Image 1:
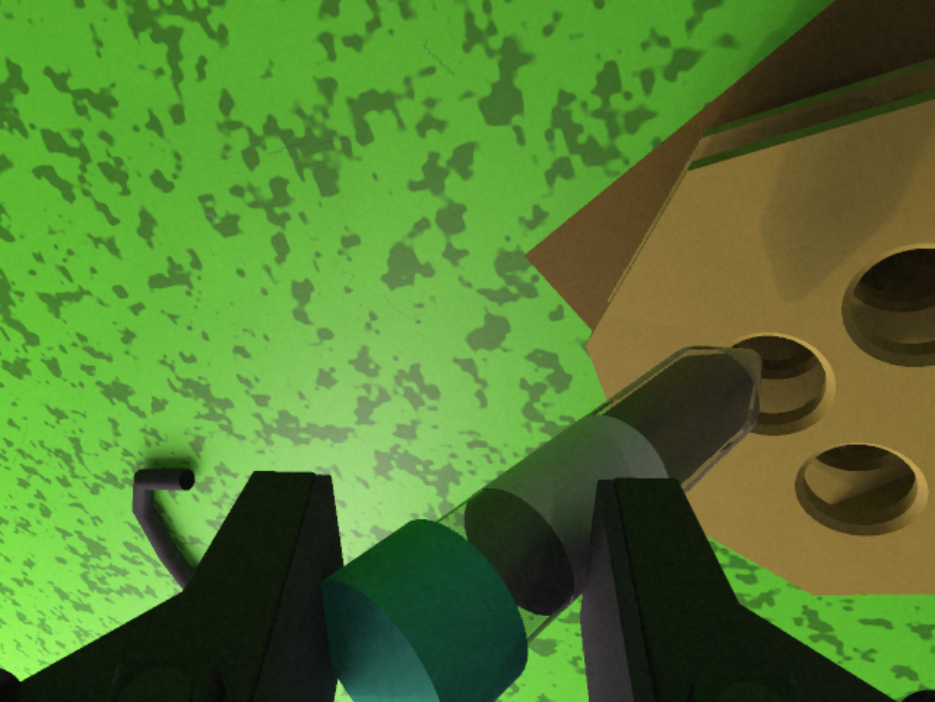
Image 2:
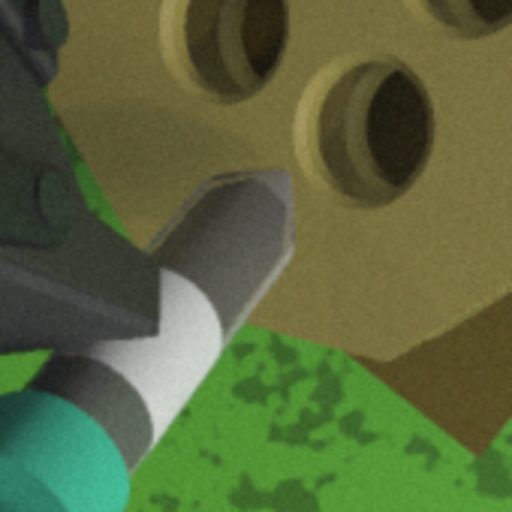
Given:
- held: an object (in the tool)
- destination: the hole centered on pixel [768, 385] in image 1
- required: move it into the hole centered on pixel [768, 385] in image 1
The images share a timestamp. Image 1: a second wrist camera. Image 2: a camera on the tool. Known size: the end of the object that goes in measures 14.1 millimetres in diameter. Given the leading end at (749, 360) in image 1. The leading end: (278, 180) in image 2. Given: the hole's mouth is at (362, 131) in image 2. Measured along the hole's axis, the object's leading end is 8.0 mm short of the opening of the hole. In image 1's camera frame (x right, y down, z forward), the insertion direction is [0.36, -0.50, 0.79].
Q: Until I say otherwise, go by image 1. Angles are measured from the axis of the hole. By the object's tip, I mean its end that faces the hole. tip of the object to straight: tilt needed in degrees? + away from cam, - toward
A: -5°

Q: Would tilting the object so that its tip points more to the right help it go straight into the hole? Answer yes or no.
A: no

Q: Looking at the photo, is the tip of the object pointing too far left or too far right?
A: It's pointing too far right.

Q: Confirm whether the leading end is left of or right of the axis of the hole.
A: left

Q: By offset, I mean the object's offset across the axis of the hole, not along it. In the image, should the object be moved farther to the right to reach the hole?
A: Yes

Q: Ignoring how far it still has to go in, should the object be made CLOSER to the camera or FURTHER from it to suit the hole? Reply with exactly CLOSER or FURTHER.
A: FURTHER

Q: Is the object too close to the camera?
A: Yes.
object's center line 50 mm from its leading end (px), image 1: (531, 539)
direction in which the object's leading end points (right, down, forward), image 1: [0.68, -0.36, 0.64]
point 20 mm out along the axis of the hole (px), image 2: (297, 139)
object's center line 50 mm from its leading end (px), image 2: (101, 400)
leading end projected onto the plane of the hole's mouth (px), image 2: (304, 175)
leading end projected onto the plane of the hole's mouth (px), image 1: (753, 333)

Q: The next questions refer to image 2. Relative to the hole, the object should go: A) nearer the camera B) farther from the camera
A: A
